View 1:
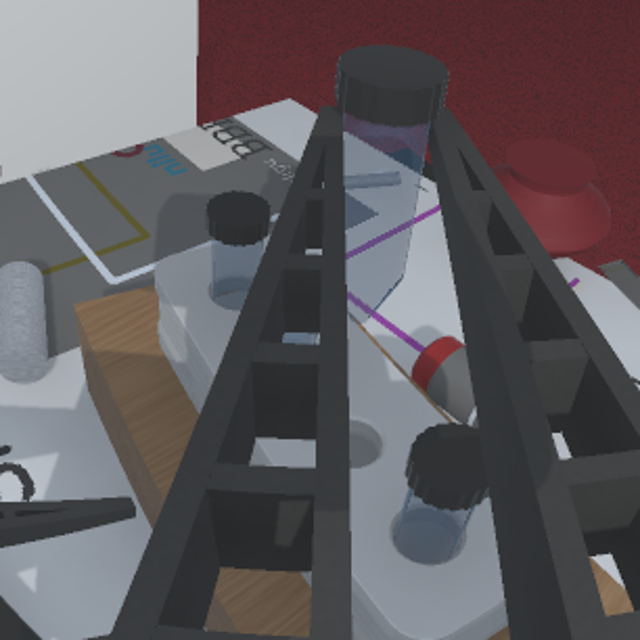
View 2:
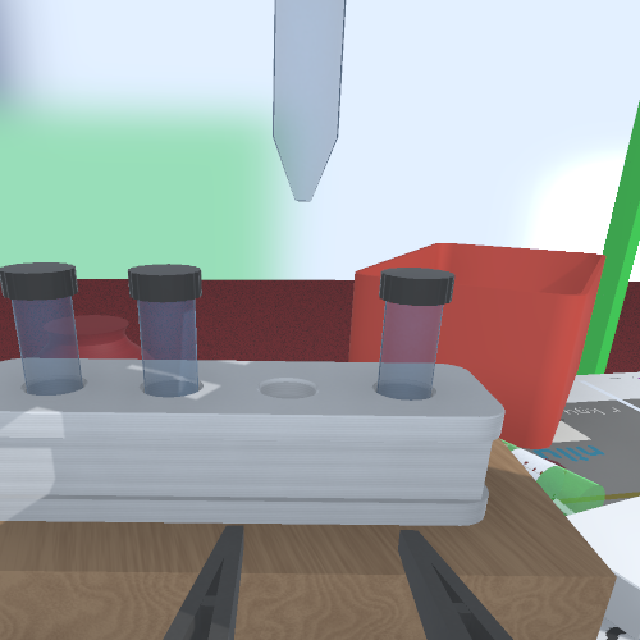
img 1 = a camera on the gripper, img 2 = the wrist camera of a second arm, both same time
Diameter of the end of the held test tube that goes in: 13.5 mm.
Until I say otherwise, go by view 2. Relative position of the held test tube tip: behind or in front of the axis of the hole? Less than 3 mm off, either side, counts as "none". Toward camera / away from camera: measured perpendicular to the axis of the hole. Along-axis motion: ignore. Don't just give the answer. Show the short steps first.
View 2: bottom at (303, 201), hole at (287, 387)
View 1: bottom at (358, 317), hole at (351, 441)
Let g be the gap along the axis, d the offset away from view 2's camera, and s the offset to the right in view 2
s ≈ 2.1 mm
In view 2 it looks 39.7 mm out along the axis: 0.94 g + 0.33 d = 39.7
In view 1 it looks -2.5 mm across the axis (right is positive): 0.79 d + 0.61 s = -2.5
Solving: g = 43.9 mm, d = -4.8 mm
Final answer: In front
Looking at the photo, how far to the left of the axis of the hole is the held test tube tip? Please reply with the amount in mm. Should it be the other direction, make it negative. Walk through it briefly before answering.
Bottom at (303, 201), hole at (287, 387)
Gap along the axis ≈ 43.8 mm
Pushed straight in, it lands at (296, 394)
Its miss has a component of 8.3 px to the right
Scale that way ≈ 4.01 px/mm
Offset = 8.3 / 4.01 = 2.1 mm
Final answer: -2.1
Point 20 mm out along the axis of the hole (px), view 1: (361, 385)
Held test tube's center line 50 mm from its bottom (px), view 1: (392, 71)
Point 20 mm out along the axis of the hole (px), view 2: (290, 307)
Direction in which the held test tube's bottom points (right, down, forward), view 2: [-0.01, 0.90, 0.44]
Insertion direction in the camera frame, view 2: [-0.01, 0.90, 0.44]
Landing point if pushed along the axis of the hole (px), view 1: (337, 454)
